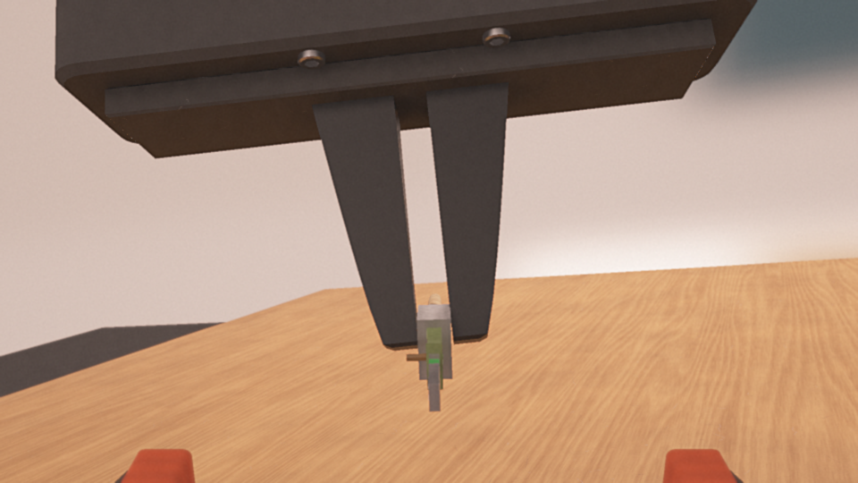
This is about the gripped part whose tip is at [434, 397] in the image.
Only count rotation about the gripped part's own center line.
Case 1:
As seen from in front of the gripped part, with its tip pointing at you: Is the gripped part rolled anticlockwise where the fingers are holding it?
No

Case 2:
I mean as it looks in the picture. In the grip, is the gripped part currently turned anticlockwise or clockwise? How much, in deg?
4 degrees clockwise

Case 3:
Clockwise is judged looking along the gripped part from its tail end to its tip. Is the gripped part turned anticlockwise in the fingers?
Yes
